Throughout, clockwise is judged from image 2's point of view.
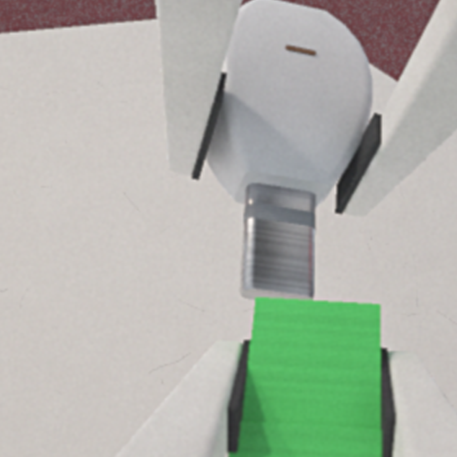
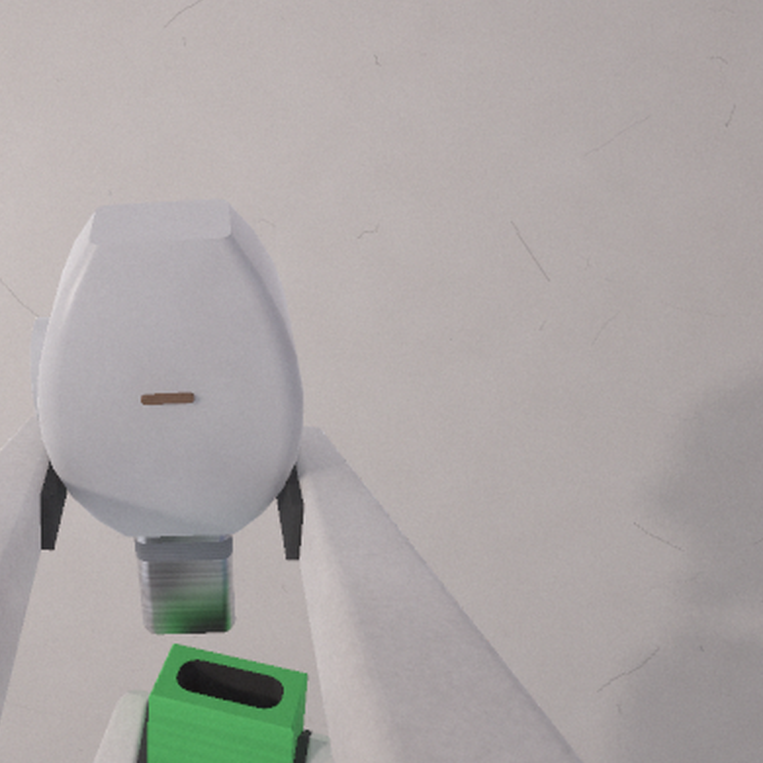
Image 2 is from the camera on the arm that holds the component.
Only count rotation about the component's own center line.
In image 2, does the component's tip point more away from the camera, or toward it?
away
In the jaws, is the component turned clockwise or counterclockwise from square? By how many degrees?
counterclockwise, 0.4 deg
